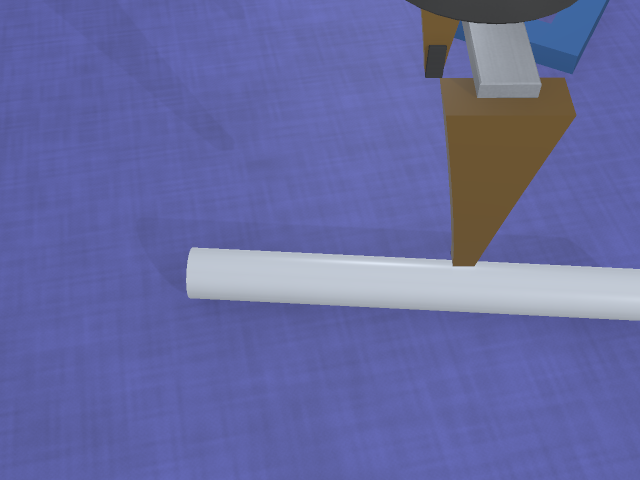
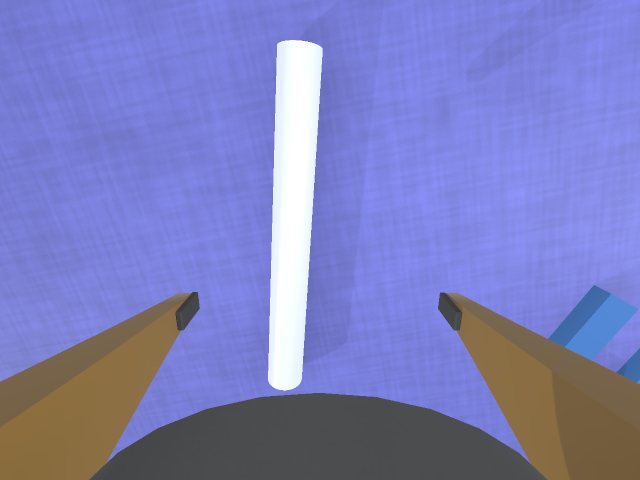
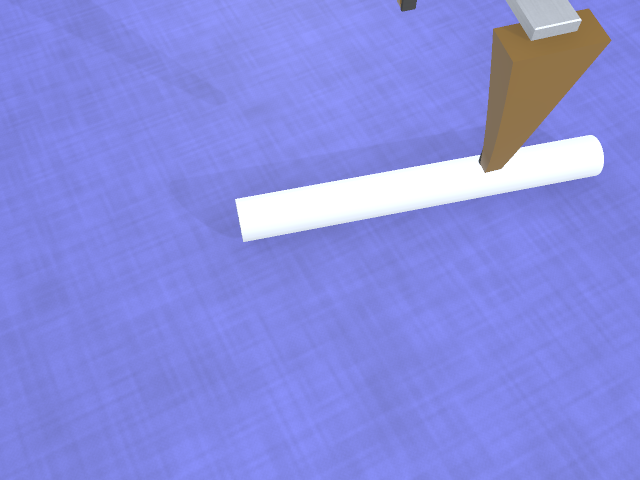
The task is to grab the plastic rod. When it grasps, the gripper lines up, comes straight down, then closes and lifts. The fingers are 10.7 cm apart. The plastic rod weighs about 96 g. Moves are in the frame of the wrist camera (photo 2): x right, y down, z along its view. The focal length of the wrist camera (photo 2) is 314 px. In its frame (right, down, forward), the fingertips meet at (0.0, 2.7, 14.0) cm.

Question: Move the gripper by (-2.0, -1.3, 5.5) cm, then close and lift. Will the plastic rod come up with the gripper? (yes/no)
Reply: no

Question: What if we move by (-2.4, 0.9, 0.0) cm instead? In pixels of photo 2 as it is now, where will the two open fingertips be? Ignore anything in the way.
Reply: (145, 321) and (384, 321)

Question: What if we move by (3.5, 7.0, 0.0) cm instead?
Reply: (278, 456) and (517, 456)

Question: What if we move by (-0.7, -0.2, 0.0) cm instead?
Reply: (182, 294) and (421, 295)

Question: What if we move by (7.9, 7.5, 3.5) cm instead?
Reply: (364, 422) and (556, 422)

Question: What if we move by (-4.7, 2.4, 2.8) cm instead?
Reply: (130, 335) and (330, 335)

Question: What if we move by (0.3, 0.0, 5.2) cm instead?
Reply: (236, 283) and (411, 284)

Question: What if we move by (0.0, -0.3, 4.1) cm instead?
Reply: (226, 280) and (411, 280)

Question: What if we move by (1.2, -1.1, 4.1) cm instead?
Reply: (246, 268) and (432, 268)
